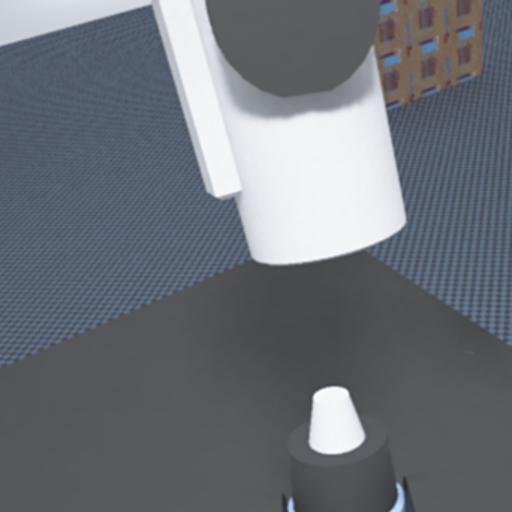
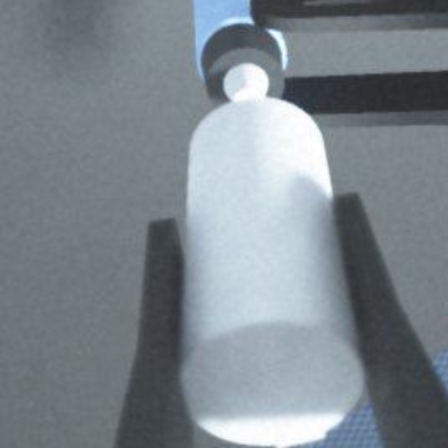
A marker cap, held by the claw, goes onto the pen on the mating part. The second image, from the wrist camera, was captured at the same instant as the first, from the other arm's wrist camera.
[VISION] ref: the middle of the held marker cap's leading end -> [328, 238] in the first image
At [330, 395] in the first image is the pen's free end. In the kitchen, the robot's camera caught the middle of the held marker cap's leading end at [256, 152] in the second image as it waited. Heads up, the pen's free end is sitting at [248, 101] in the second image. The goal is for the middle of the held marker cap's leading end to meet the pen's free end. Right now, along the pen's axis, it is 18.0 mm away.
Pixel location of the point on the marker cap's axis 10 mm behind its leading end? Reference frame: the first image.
[305, 140]

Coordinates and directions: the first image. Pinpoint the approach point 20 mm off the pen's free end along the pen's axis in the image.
[306, 222]

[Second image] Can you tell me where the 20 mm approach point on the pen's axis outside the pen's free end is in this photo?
[259, 175]

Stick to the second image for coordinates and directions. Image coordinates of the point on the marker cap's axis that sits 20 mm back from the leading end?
[263, 266]

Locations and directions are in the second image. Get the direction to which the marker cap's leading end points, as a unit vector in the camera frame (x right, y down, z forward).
[-0.06, -0.53, 0.84]

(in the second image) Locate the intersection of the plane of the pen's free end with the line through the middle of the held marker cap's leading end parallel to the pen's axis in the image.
[246, 88]

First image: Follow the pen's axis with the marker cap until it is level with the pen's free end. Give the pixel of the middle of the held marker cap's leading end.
[348, 392]

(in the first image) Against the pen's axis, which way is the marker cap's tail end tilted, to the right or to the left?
Left
